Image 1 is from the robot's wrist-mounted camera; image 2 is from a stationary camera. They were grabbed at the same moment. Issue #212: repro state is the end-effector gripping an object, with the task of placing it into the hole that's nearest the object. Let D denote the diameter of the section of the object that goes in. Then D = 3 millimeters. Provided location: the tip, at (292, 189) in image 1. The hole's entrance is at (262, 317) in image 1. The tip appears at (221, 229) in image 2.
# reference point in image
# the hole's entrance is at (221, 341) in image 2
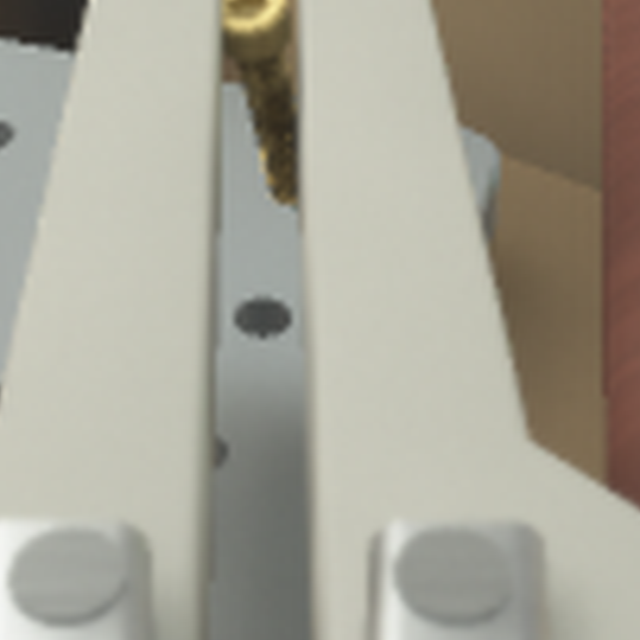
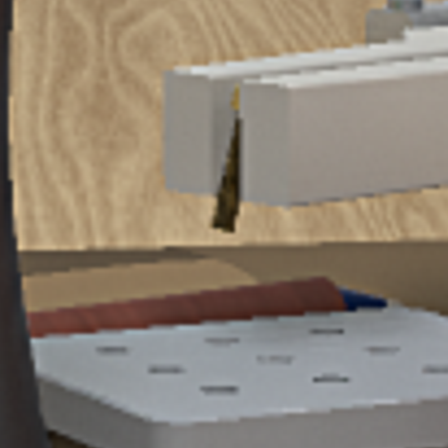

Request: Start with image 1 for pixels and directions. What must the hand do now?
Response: Tilt the object's top 9.9 degrees right and 10.9 degrees away from the camera, pivoting on its tip. Shift the object 1.9 mm left and 2.1 mm away from the camera. Then guide it straight in.

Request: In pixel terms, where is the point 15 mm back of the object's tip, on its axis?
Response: (251, 17)

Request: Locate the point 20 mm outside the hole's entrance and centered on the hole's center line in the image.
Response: (262, 64)

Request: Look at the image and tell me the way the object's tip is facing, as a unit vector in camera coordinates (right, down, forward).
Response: [0.17, 0.80, 0.57]

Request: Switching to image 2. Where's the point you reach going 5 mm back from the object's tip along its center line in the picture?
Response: (232, 186)

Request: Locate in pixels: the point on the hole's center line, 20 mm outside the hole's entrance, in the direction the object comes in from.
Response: (218, 161)

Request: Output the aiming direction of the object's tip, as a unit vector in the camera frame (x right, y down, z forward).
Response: [-0.27, 0.94, 0.21]

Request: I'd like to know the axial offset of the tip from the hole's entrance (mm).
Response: 12.0 mm

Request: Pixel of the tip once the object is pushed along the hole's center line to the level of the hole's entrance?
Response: (223, 336)

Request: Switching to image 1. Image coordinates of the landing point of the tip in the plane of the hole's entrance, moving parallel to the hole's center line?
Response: (291, 338)

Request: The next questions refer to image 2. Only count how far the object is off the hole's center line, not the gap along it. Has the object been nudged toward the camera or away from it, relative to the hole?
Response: Away from it

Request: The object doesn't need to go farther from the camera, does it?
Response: No, it doesn't.
